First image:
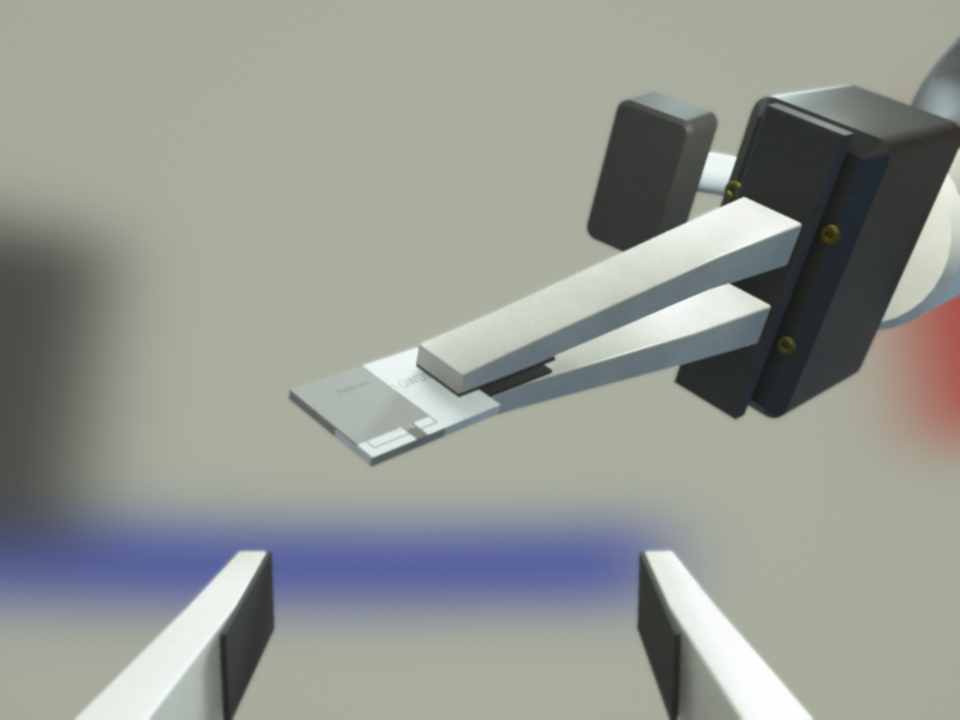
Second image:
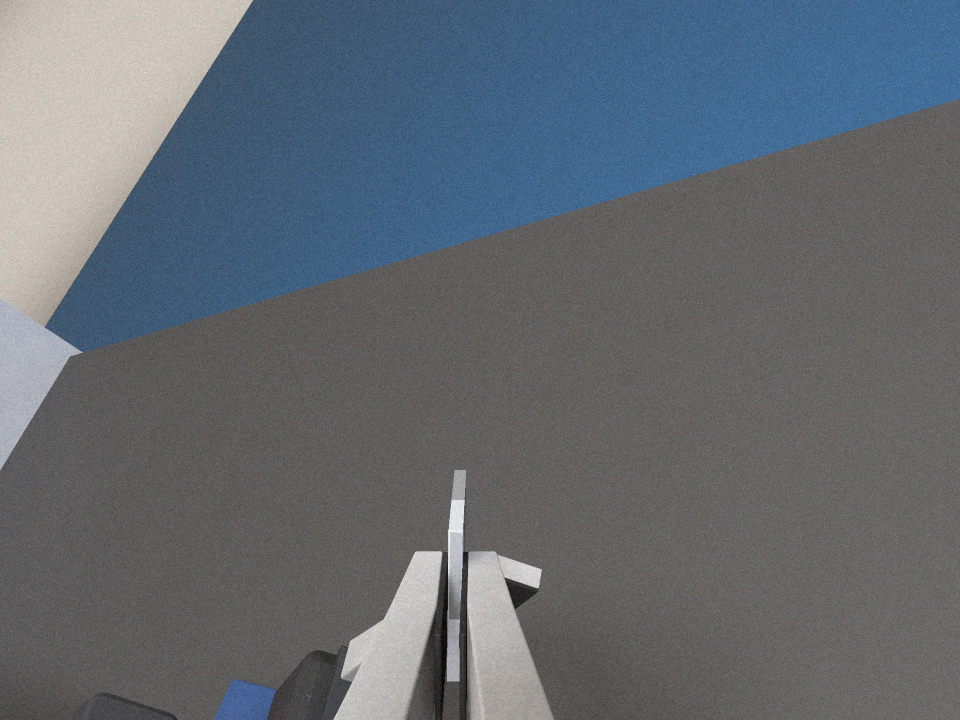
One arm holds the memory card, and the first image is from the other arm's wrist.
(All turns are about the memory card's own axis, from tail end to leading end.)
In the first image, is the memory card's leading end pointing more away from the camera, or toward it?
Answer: Toward
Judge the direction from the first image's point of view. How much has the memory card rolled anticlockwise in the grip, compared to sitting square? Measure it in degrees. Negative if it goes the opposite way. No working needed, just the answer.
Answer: 1
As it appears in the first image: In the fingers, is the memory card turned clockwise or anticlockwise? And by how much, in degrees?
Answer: Anticlockwise, 1 deg
